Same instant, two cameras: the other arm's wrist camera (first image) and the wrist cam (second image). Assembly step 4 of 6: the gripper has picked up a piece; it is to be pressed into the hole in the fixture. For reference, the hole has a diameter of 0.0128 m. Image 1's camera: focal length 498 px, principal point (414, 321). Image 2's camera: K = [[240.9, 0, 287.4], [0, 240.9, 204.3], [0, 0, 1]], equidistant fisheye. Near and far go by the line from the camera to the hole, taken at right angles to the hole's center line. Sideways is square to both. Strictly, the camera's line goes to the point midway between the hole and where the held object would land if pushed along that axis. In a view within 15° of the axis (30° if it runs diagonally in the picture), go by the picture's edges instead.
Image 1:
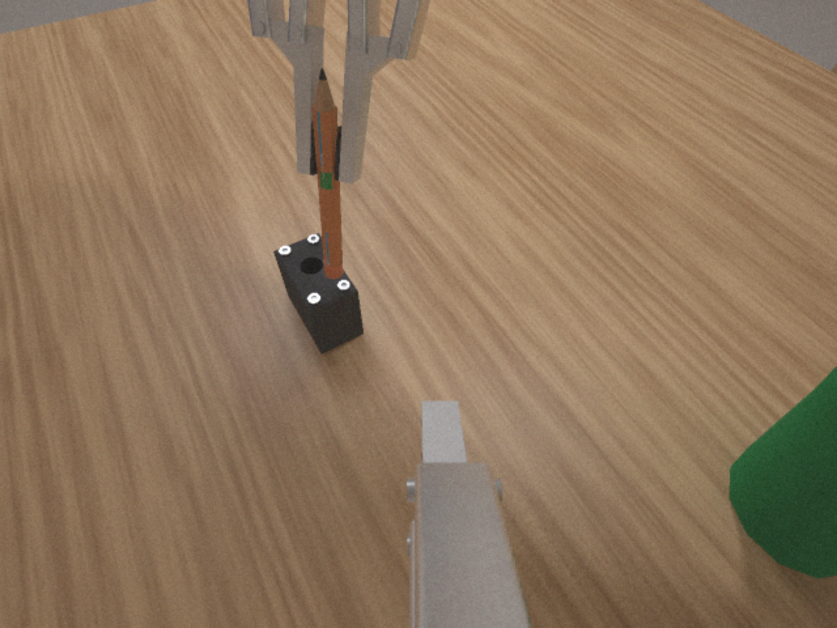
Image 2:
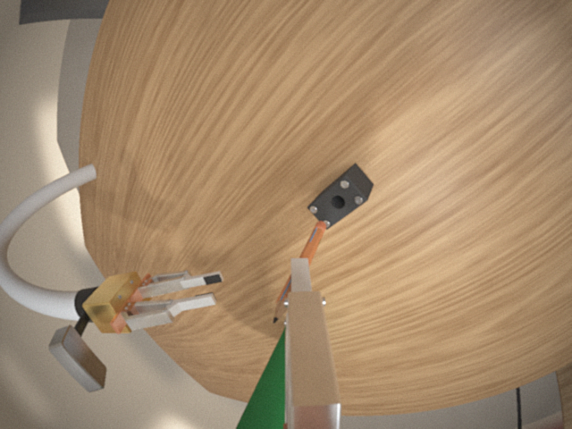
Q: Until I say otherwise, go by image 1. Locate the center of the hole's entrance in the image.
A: (311, 265)
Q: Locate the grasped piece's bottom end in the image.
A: (334, 273)
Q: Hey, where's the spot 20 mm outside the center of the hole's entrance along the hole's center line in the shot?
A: (305, 240)
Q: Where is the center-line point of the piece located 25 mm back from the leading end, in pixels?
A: (331, 237)
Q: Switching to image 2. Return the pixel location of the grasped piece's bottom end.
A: (321, 225)
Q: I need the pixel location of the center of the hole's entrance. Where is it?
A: (338, 202)
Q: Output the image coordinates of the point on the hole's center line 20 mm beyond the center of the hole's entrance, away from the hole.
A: (331, 211)
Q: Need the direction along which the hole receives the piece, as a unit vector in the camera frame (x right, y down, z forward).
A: [0.44, -0.39, 0.81]
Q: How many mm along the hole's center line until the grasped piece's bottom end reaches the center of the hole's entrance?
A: 12 mm
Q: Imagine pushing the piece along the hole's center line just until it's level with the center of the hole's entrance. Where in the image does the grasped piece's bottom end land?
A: (325, 219)
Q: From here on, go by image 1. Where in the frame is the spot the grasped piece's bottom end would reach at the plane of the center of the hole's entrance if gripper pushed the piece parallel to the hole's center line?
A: (336, 287)
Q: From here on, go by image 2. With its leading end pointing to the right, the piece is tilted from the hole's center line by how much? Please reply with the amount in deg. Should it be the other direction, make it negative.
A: -6
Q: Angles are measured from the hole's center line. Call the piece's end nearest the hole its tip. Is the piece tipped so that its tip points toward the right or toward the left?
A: Its tip points toward the left.
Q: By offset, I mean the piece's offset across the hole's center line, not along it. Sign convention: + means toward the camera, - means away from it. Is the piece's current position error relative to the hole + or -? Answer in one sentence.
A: The error is -.
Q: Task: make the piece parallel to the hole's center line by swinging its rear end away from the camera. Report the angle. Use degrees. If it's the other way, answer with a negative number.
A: 0
